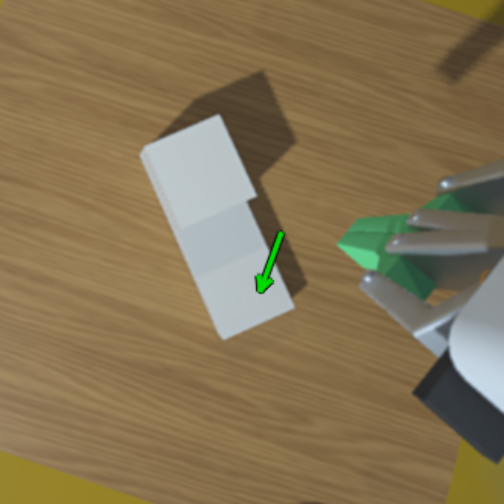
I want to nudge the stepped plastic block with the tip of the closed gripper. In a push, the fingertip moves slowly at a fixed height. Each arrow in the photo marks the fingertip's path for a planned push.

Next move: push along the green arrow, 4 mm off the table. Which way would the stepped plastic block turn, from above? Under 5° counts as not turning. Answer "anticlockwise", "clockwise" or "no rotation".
clockwise

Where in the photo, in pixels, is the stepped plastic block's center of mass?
[207, 206]

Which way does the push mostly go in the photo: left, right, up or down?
down

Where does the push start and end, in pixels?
From [281, 233] to [260, 290]
